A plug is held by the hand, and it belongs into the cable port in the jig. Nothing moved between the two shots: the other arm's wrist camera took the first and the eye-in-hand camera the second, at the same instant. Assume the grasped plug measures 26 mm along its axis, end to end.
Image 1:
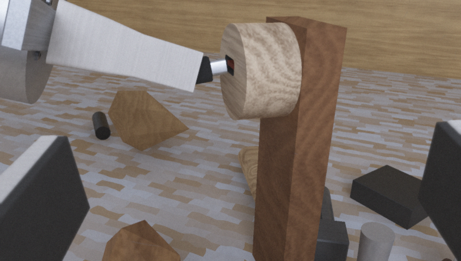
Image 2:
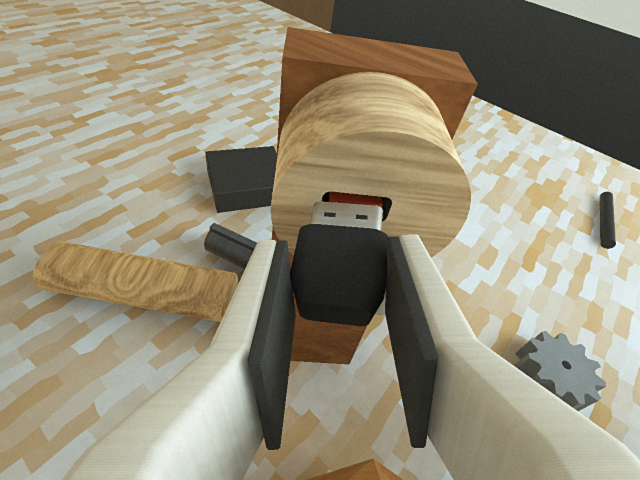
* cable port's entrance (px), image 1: (229,65)
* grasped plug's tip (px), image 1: (225,65)
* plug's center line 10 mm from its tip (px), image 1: (206,68)
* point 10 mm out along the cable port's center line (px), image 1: (210,65)
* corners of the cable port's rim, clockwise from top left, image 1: (225,53), (234,60), (233,77), (224,69)
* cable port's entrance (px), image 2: (355,207)
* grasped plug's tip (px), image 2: (347,213)
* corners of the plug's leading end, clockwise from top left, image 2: (312,200), (383,205), (381,225), (315,220)
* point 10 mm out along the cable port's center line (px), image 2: (358,238)
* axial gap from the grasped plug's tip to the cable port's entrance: 1.8 mm
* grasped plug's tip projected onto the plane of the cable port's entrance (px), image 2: (347,208)
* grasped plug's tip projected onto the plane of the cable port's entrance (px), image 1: (228,65)
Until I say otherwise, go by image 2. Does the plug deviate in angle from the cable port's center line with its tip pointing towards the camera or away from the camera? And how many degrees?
towards, 8°
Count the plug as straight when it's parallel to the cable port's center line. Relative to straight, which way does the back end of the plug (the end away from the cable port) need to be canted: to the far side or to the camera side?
Camera side
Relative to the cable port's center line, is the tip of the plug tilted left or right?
right
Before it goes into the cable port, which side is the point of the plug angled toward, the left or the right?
It's angled toward the right.
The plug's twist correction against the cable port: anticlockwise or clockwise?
The twist correction is clockwise.
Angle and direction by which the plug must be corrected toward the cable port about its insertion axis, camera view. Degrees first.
11° clockwise
